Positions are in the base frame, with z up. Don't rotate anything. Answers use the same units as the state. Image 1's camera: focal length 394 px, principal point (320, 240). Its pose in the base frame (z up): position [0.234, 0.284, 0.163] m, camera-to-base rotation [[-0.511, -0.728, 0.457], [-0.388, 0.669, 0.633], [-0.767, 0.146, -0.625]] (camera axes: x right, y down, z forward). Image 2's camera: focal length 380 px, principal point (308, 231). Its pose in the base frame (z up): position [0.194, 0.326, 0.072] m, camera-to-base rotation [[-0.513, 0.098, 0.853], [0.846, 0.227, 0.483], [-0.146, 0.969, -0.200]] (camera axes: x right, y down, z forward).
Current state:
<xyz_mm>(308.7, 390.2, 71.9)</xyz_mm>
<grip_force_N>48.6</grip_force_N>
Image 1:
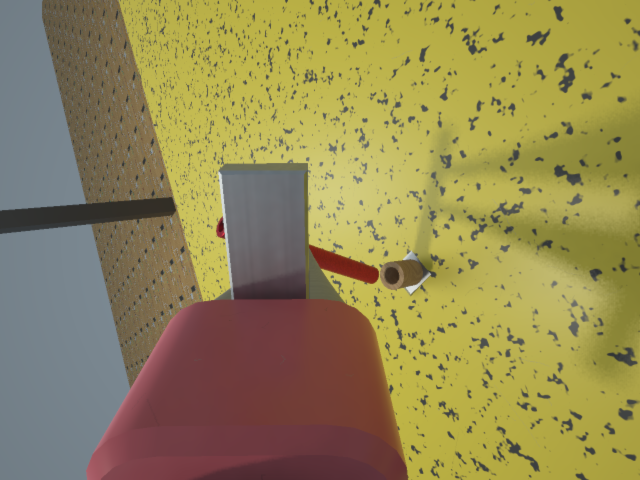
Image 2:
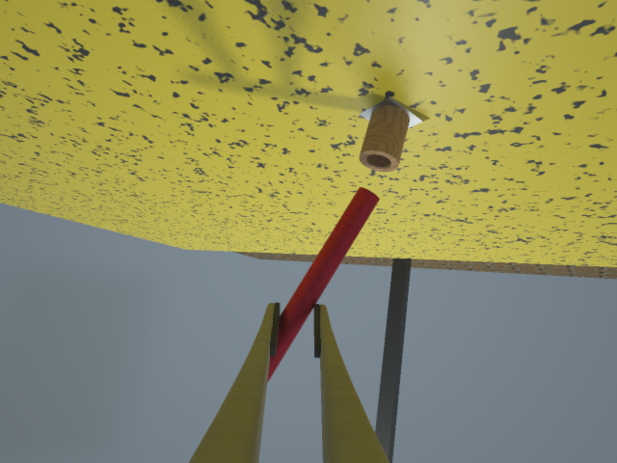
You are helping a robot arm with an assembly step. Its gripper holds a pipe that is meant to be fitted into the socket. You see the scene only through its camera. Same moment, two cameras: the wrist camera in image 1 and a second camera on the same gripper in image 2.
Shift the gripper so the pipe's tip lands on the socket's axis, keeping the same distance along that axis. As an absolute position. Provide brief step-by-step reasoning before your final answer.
Now at (308.7, 390.2, 71.9)
Move by (-3.1, -2.0, -0.3)
x: 308.7 - 3.1 = 305.6
y: 390.2 - 2.0 = 388.2
z: 71.9 - 0.3 = 71.6
So: (305.6, 388.2, 71.6)
